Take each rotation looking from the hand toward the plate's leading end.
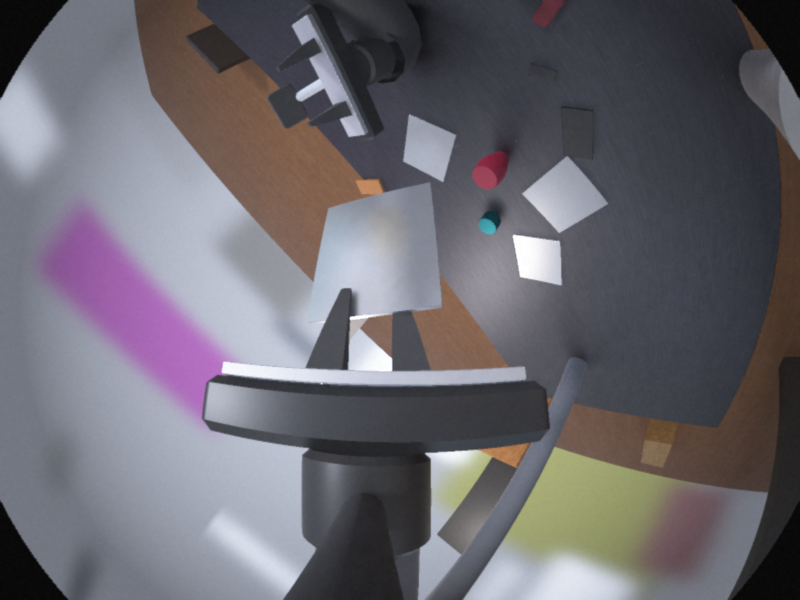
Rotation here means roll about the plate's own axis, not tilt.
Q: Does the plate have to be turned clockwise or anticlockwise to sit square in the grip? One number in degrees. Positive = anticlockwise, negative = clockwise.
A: -17
